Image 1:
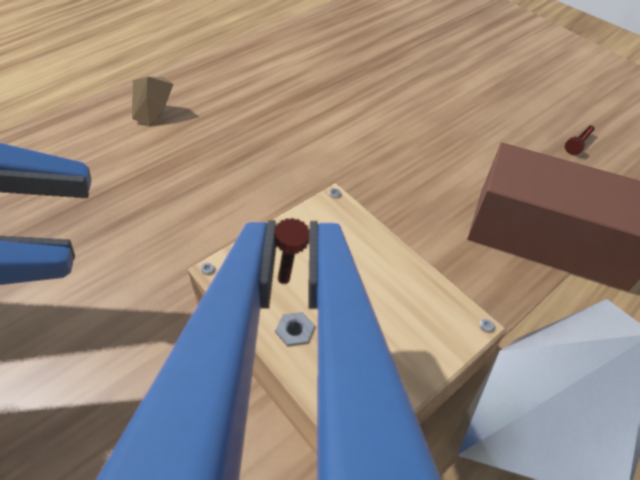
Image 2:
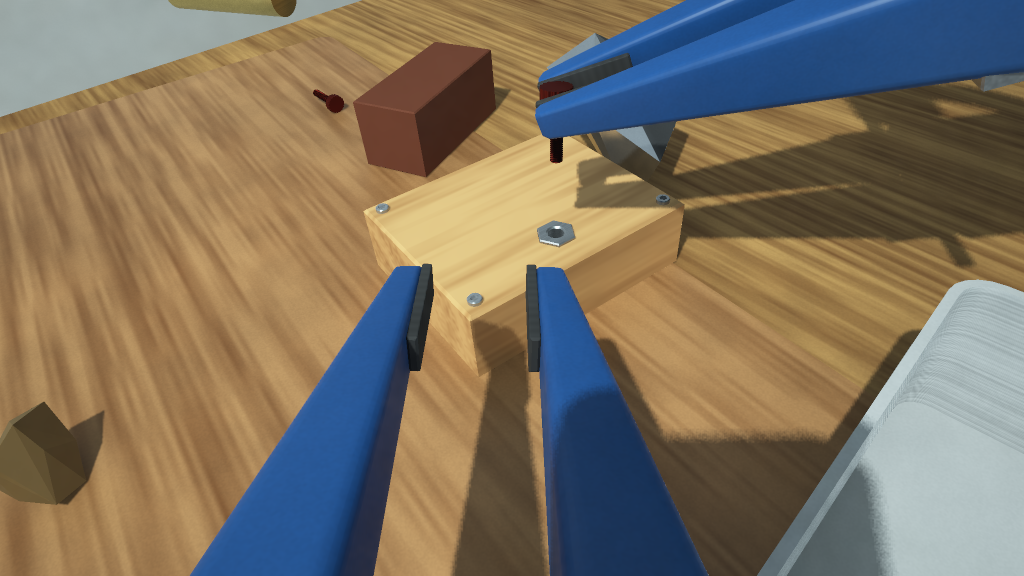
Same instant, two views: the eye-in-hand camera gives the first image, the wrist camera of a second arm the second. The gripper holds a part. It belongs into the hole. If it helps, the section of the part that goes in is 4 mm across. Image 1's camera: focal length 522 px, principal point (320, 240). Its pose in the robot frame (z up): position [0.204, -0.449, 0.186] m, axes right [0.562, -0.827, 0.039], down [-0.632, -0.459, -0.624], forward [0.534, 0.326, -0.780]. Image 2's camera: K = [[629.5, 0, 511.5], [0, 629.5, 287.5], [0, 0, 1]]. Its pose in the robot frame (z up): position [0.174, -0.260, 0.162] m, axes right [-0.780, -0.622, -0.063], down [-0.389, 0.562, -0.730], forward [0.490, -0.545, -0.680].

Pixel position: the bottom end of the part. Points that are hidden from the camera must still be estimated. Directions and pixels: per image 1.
(283, 279)

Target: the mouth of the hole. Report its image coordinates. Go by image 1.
(295, 327)

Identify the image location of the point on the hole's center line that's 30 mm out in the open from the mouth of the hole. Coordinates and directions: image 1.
(295, 277)

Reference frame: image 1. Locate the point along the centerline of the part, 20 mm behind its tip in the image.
(291, 238)

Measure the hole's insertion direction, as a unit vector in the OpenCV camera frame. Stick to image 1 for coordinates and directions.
[-0.04, 0.62, 0.78]

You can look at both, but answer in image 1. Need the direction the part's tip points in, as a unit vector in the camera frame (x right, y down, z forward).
[-0.16, 0.61, 0.78]

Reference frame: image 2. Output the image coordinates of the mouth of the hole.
(555, 231)

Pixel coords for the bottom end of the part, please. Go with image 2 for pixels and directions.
(556, 160)

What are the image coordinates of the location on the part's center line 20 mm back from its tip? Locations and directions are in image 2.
(556, 95)

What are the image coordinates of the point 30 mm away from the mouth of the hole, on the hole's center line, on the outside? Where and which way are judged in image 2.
(554, 154)

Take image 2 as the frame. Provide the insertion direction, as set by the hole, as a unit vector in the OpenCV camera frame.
[0.06, 0.73, 0.68]

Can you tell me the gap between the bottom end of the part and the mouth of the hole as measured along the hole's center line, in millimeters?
30.0 mm

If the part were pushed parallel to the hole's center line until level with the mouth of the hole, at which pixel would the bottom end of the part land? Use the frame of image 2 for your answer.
(557, 238)

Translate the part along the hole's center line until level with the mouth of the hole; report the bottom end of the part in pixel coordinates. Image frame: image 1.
(285, 329)

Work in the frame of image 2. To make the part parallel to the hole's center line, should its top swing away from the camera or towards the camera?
Towards

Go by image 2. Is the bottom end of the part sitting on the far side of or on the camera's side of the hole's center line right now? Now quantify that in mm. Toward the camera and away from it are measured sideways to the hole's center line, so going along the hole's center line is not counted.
Camera's side, 3.4 mm

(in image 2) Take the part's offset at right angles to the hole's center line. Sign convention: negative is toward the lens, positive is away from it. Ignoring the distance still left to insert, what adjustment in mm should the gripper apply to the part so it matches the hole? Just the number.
3.4

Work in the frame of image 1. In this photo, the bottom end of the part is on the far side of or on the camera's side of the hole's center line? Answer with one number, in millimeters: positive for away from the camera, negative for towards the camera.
-0.5

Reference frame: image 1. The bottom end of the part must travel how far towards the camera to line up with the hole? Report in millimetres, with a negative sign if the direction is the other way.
-0.5
